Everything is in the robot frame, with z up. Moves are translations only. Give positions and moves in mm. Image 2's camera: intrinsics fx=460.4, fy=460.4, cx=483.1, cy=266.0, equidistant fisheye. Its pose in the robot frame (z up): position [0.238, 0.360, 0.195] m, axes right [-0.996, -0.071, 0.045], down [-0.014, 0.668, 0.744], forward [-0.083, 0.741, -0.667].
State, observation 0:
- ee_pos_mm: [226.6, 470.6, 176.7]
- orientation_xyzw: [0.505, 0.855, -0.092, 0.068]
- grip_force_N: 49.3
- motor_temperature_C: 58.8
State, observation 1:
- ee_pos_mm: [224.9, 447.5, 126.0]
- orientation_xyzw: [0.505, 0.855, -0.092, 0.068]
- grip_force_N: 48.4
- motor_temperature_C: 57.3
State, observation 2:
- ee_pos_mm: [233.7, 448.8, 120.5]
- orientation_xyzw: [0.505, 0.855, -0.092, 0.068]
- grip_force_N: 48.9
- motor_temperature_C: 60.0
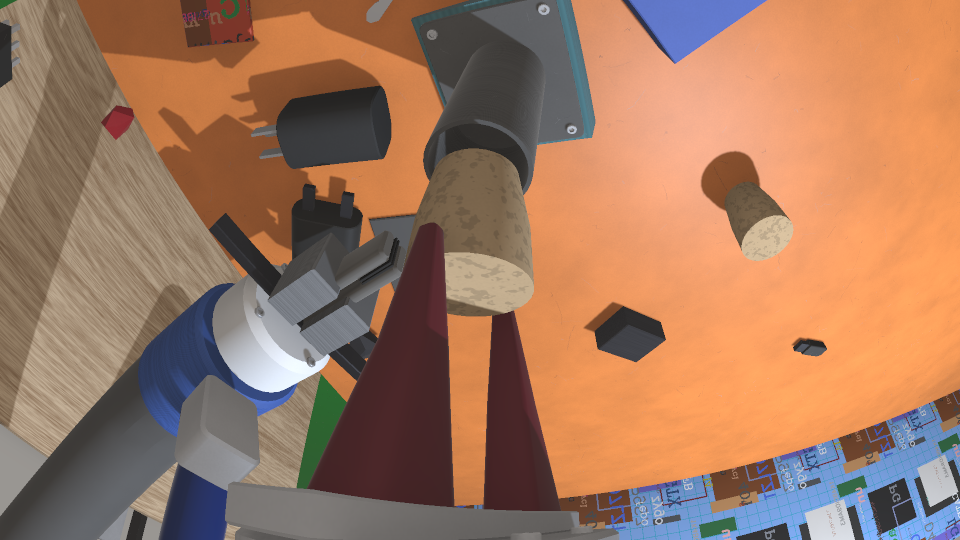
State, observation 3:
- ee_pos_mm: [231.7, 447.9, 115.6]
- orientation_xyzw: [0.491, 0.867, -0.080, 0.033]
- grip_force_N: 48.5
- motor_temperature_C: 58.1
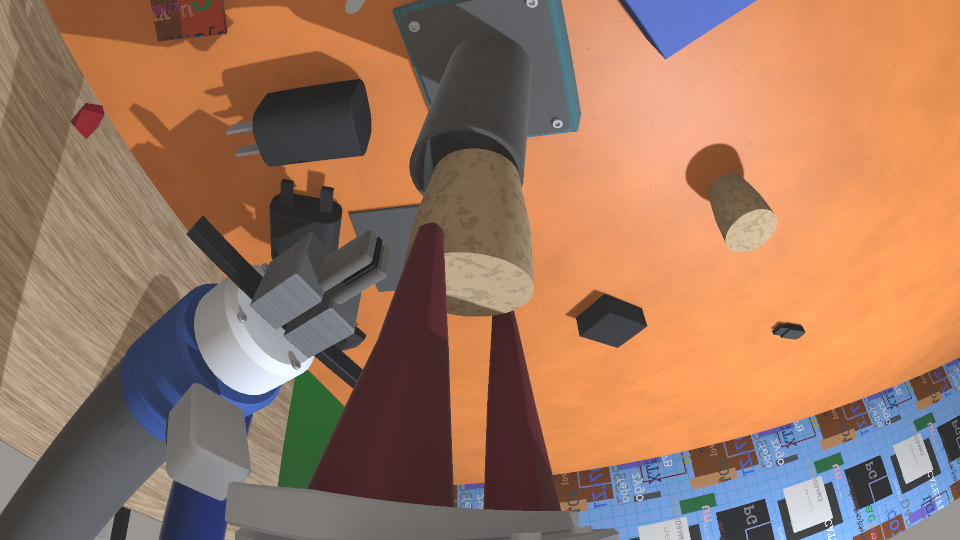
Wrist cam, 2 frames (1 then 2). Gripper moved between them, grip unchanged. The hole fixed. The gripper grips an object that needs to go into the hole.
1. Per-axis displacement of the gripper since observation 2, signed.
[-2.0, -0.9, -4.9]
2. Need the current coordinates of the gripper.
[231.7, 447.9, 115.6]
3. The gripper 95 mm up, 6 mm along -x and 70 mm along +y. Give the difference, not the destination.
[-6.0, 70.0, 95.0]
